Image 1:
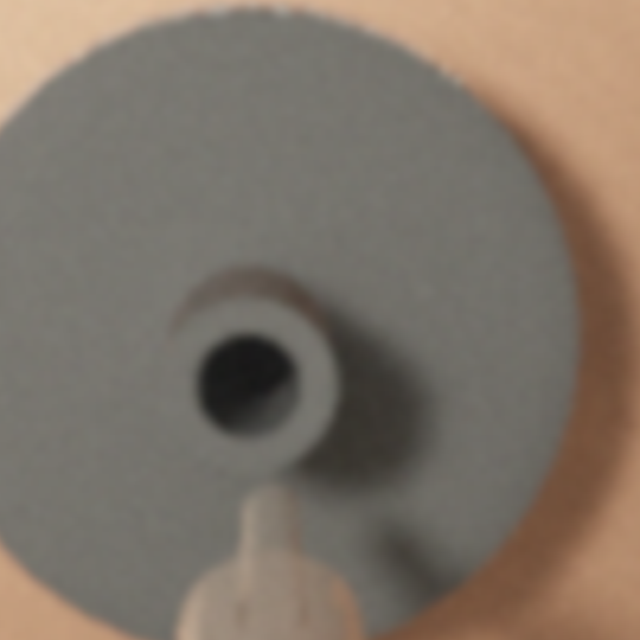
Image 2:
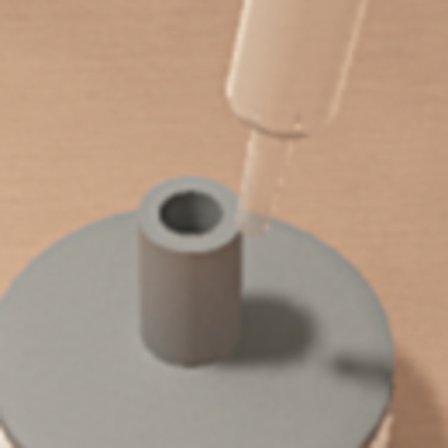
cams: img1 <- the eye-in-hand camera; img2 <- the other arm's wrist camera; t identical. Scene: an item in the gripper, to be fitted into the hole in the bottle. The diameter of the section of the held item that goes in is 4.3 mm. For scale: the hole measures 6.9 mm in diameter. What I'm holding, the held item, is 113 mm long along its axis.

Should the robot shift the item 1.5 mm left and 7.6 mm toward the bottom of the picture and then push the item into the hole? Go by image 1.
No. That move goes the wrong way. Tilt the item's tail end 10 deg toward the top of the picture, pivoting on its tip. Move the item 1.5 mm left and 7.6 mm toward the top of the picture. Then guide it straight in.
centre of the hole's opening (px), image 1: (248, 385)
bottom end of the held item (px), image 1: (271, 511)
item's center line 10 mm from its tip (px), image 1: (271, 569)
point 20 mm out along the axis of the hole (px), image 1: (246, 436)
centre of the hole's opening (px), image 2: (190, 213)
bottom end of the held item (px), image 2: (251, 224)
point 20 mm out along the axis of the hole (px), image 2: (191, 69)
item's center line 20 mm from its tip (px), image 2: (282, 98)
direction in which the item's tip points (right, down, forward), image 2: [-0.13, 0.52, 0.84]
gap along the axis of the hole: 3.0 mm
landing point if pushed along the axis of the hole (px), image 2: (250, 244)
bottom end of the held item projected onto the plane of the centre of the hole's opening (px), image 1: (271, 503)
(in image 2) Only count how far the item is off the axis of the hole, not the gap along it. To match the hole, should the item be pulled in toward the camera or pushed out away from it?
Pushed out
